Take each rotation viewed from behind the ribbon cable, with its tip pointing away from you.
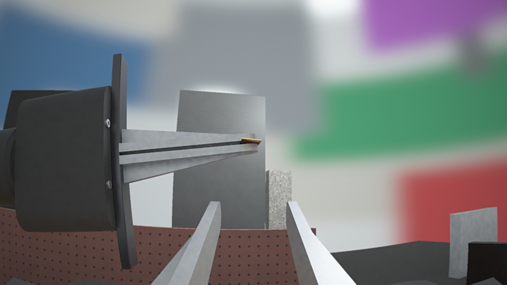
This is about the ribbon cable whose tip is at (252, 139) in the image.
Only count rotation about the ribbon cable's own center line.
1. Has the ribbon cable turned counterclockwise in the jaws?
yes
